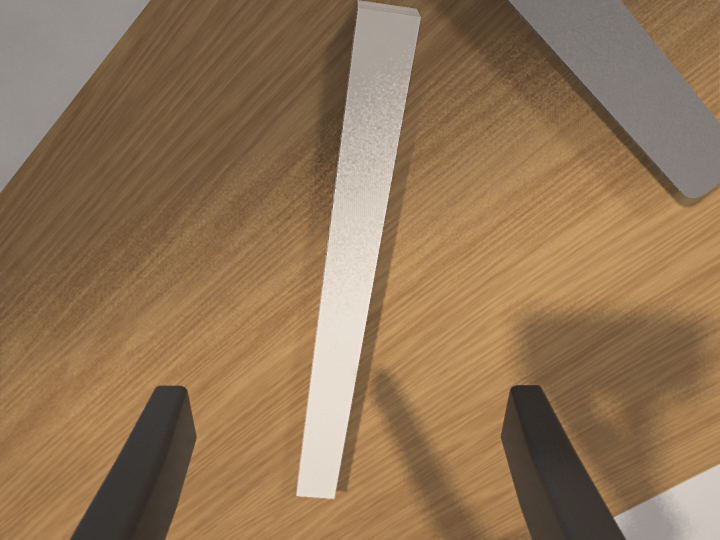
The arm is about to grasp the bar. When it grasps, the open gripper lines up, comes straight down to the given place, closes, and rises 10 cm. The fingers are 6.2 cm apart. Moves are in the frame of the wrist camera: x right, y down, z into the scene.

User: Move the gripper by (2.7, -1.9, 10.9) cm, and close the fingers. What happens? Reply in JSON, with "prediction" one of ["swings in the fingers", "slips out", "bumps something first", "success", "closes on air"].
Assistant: {"prediction": "bumps something first"}

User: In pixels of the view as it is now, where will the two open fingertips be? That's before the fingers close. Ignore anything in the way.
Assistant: (344, 294) and (506, 294)

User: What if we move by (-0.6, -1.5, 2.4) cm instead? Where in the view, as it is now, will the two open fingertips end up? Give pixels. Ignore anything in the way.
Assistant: (193, 326) and (454, 326)
